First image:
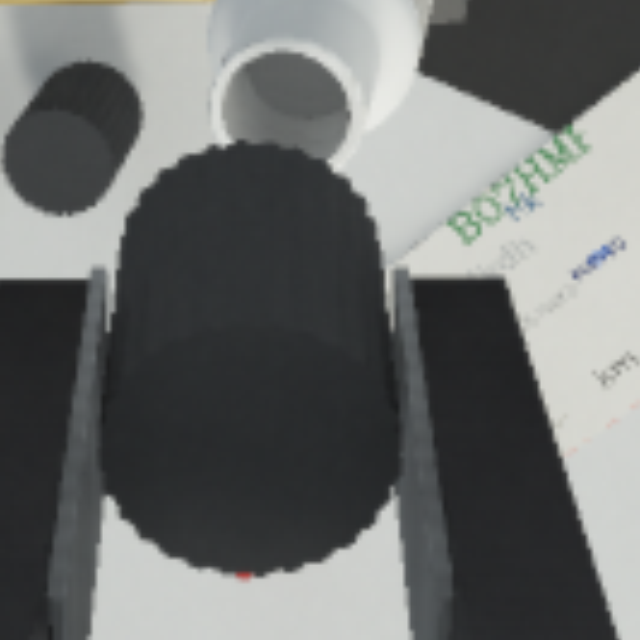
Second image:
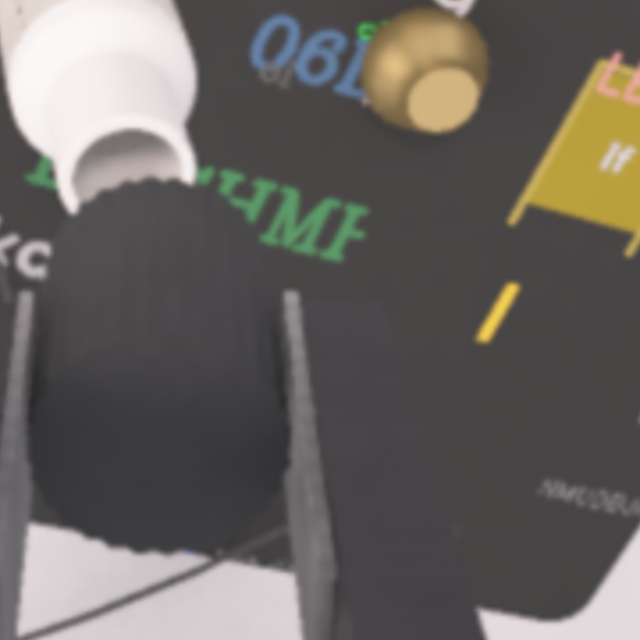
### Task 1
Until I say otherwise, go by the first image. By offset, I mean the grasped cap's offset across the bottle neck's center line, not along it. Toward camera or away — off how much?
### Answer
3 mm away from the camera.

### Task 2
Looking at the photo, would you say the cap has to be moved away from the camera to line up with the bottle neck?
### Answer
No

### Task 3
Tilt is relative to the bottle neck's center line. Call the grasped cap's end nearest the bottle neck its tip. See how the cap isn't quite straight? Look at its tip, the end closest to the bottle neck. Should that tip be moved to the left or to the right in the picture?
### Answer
Right

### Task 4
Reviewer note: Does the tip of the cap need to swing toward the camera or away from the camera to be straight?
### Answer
The tip needs to swing 2° away from the camera.

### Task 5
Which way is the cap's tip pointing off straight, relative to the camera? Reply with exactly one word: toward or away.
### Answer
toward

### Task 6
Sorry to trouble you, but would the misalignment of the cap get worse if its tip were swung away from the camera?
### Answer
No

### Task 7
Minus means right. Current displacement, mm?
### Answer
-2 mm

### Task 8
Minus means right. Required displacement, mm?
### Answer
2 mm
